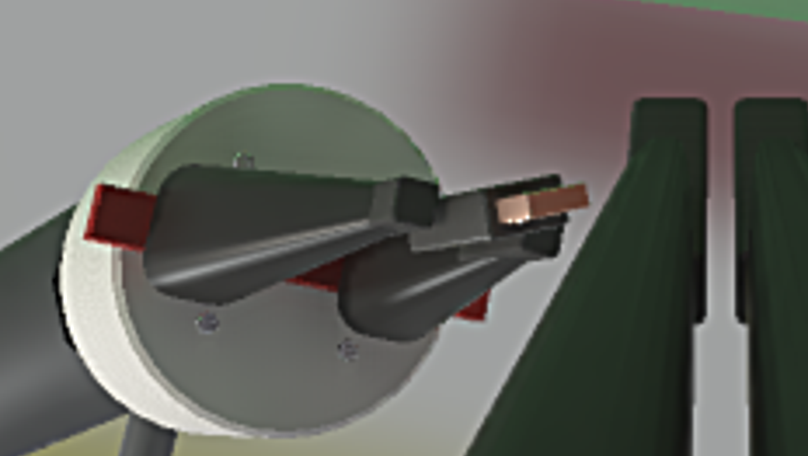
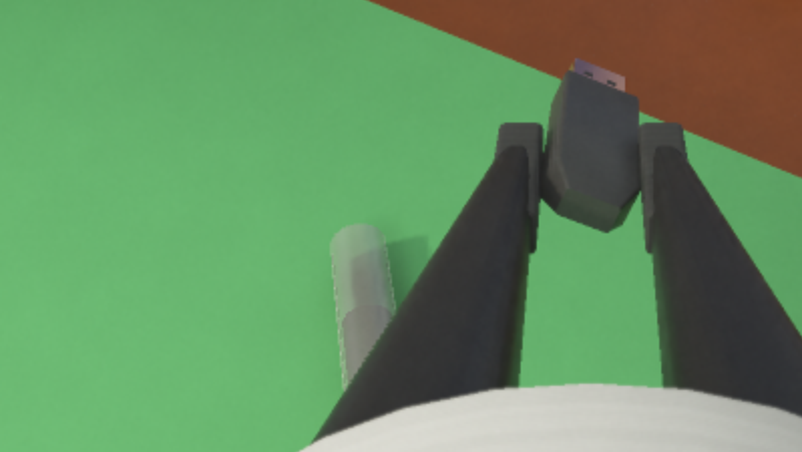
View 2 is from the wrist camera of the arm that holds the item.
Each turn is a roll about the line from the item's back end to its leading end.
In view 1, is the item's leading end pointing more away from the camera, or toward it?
Toward
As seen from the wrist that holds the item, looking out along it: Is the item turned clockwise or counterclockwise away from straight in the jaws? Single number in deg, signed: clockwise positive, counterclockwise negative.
+23
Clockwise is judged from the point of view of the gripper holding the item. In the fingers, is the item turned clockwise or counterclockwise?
Clockwise
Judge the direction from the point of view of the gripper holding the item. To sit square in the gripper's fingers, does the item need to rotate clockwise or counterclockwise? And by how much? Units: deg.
23 degrees counterclockwise
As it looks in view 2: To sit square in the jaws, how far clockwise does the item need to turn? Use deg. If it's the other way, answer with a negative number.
-23
